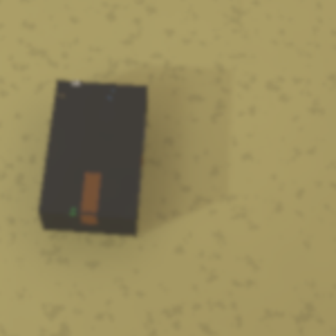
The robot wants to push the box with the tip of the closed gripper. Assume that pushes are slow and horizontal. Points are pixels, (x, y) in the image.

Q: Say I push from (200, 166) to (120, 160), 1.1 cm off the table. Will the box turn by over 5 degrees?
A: No
